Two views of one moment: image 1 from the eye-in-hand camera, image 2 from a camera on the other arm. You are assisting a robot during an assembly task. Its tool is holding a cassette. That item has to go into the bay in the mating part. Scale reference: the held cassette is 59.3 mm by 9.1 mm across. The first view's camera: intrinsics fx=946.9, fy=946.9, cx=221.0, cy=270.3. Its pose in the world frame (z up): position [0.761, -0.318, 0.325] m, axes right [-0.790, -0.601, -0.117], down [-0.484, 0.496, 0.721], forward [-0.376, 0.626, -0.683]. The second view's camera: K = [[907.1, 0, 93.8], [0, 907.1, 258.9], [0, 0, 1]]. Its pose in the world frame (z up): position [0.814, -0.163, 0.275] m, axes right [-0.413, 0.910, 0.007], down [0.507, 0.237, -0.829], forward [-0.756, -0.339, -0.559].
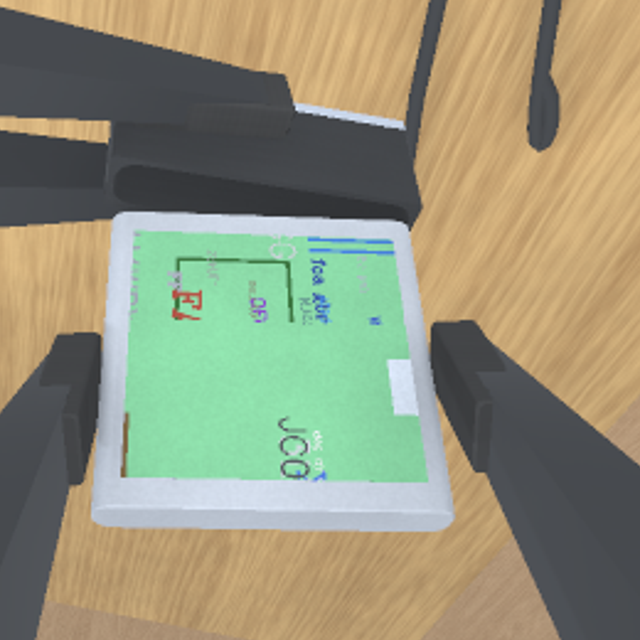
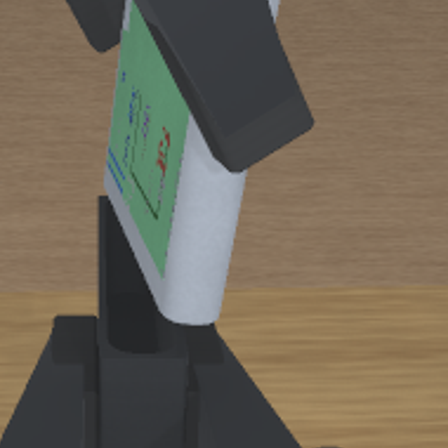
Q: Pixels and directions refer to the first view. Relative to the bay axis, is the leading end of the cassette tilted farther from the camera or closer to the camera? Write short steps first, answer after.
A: If it were straight, the cassette would be seen about 45° from end-on
It's seen about 52° from end-on
Its rear end leans 52 - 45 = 7° farther from the camera, so its leading end points closer to the camera
Answer: closer
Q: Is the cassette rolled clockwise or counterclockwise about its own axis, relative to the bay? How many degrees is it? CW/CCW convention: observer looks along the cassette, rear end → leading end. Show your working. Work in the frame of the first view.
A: Across its leading end, its midline runs from (113, 223) to (406, 234)
Matched to the bay, that would run from (114, 209) to (399, 247)
So it's rolled about 9° counterclockwise
Answer: 9° counterclockwise
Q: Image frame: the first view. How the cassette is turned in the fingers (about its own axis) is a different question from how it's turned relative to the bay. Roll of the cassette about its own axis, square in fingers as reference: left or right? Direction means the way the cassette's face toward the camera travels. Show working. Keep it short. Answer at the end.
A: Across its leading end, its midline runs from (113, 223) to (406, 234)
Square in the fingers, that would run from (113, 232) to (409, 226)
So it's rolled about 5° right
Answer: right
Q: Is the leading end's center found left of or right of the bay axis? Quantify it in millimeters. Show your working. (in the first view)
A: Leading end at (261, 229), bay at (264, 204)
Gap along the axis ≈ 4.1 mm
Pushed straight in, it lands at (260, 215)
Its miss has a component of 4.4 px left
Scale that way ≈ 4.96 px/mm
Offset = 4.4 / 4.96 = 0.9 mm
Answer: 0.9 mm left
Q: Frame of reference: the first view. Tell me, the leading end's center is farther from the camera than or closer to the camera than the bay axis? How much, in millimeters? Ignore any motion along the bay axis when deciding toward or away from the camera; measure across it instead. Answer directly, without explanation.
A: 2.8 mm farther
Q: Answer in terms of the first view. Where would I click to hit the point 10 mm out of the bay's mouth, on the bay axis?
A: (266, 240)
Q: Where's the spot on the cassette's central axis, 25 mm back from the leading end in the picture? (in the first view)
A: (266, 335)
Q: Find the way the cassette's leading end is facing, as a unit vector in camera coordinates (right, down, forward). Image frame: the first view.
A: [-0.01, -0.81, 0.59]
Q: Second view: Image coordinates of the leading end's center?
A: (152, 241)
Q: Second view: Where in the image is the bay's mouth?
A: (135, 262)
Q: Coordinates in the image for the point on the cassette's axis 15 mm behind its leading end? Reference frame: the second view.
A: (164, 161)
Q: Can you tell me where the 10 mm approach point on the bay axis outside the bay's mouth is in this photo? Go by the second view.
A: (136, 210)
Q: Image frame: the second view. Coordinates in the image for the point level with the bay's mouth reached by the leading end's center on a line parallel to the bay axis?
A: (151, 262)
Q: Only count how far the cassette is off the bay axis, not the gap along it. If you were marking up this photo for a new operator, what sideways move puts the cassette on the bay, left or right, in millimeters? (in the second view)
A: Left, 2.9 mm
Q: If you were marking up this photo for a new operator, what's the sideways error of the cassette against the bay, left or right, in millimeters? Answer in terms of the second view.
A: Right, 2.9 mm
